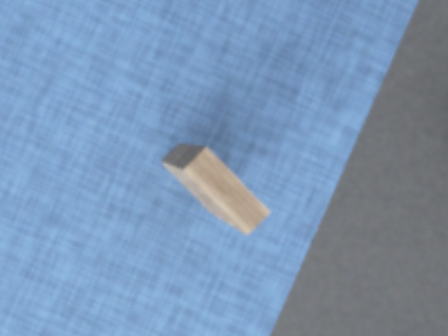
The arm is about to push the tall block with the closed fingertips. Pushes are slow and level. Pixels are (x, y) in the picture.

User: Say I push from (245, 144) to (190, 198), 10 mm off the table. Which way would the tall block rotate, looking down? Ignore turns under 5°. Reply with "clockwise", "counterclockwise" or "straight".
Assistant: clockwise
